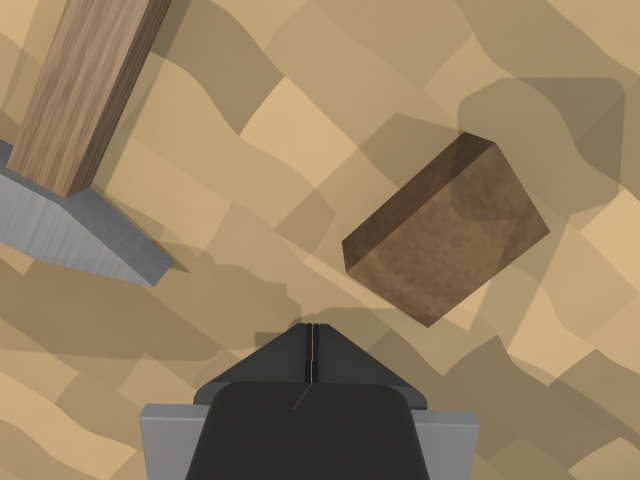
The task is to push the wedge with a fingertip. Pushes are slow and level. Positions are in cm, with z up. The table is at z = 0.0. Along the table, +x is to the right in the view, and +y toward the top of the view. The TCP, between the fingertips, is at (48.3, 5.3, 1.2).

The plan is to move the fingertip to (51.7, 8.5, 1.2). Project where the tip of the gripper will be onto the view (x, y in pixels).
(407, 262)

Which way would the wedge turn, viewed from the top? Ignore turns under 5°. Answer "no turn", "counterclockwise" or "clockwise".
no turn
